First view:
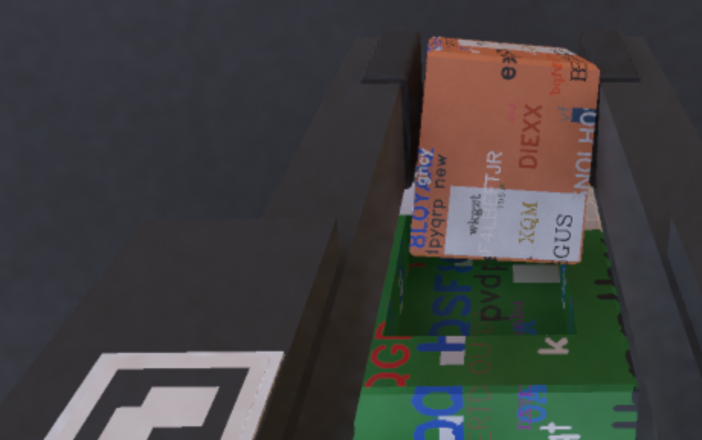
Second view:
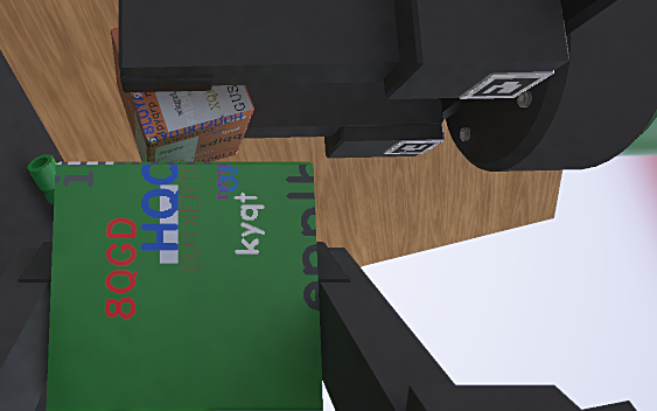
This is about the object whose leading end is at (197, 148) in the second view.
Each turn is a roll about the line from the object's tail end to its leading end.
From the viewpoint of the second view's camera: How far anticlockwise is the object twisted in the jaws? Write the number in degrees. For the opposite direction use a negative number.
-5
